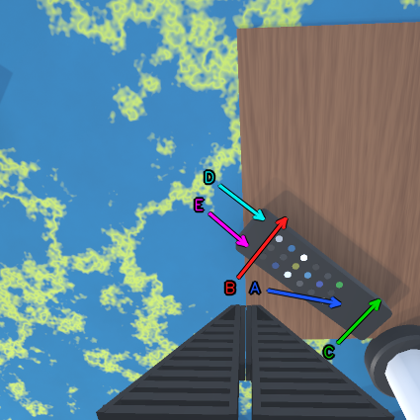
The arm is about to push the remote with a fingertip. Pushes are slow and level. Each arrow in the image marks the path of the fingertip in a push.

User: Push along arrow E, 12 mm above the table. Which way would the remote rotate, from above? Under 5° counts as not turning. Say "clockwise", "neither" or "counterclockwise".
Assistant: neither
